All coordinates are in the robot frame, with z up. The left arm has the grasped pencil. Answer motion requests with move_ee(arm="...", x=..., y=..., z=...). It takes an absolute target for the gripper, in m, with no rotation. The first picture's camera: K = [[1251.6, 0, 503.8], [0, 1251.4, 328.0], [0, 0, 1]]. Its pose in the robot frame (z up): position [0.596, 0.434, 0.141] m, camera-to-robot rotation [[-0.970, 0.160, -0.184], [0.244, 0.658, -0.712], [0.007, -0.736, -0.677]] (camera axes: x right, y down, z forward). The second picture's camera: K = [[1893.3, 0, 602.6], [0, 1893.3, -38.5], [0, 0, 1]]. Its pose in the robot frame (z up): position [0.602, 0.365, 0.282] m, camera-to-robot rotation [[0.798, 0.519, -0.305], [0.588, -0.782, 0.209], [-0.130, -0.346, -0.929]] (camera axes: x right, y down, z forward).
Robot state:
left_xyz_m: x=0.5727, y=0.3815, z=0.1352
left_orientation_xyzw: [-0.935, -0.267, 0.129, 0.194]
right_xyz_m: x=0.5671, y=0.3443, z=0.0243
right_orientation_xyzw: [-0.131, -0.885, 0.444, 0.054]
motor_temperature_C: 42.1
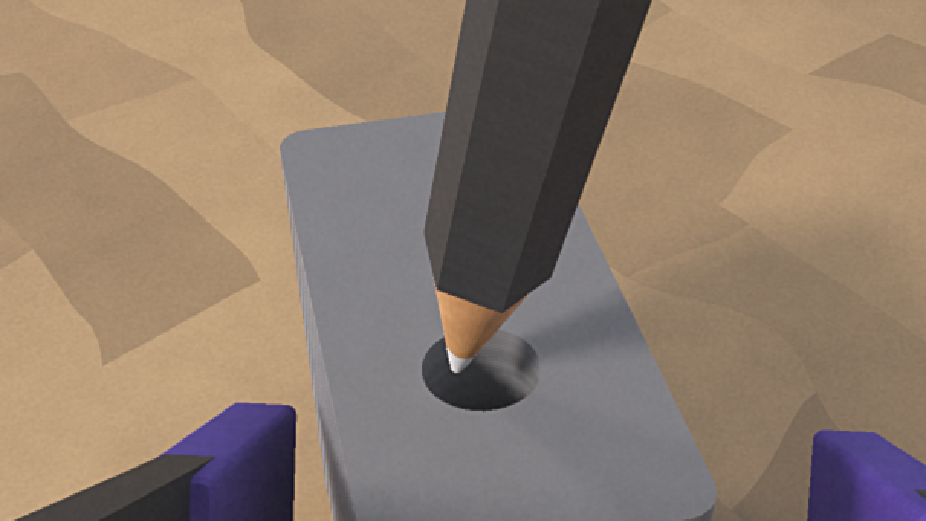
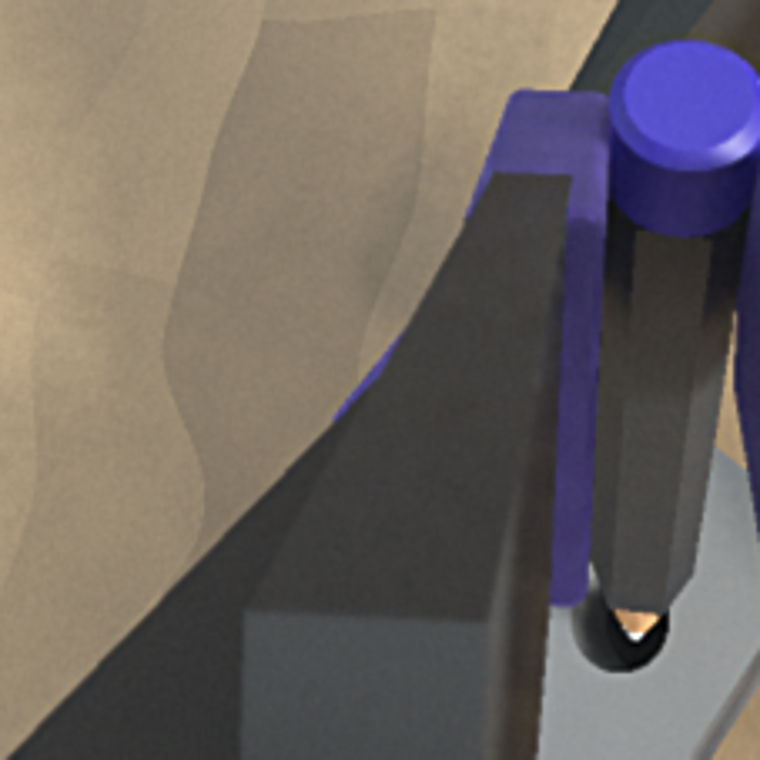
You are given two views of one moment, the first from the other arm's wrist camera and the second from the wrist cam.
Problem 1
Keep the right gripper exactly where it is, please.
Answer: move_ee(arm="right", x=0.5671, y=0.3443, z=0.0243)

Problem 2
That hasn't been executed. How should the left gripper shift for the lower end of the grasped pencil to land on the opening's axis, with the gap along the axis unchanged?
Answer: move_ee(arm="left", x=0.5704, y=0.3817, z=0.1352)
